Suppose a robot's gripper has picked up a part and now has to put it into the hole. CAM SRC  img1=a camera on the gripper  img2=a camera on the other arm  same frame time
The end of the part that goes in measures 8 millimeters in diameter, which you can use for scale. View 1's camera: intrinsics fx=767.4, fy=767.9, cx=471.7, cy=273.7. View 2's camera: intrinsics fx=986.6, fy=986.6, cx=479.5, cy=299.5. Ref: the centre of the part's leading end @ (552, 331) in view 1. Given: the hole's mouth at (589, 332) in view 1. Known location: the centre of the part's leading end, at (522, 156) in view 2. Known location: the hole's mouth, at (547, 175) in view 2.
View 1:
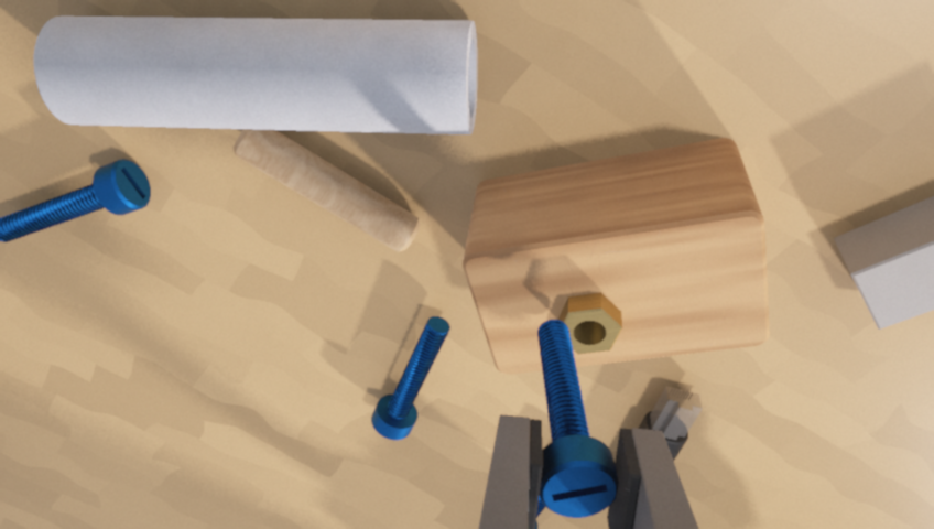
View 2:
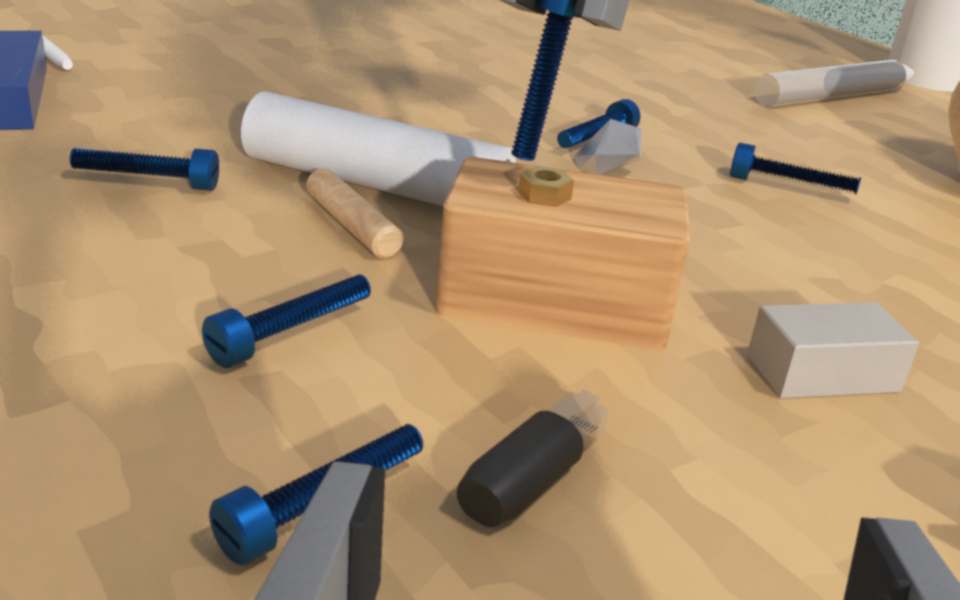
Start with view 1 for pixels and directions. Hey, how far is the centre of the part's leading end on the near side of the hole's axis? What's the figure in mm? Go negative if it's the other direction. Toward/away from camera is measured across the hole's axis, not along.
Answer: +3.2
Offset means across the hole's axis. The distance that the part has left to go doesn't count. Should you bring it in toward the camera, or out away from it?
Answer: Out away from it
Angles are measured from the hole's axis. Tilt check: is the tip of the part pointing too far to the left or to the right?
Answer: left
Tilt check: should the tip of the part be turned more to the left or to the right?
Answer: right
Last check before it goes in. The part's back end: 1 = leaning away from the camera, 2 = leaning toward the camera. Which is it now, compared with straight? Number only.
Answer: 2
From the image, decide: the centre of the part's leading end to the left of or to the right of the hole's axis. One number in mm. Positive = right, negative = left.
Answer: -9.0
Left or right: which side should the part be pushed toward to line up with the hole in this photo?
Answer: right
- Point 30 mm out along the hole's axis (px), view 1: (592, 423)
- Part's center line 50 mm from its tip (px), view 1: (578, 484)
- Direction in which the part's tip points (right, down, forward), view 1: [-0.01, -0.52, 0.85]
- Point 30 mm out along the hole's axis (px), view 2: (560, 78)
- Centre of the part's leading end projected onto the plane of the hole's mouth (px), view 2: (521, 165)
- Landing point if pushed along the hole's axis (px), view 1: (553, 323)
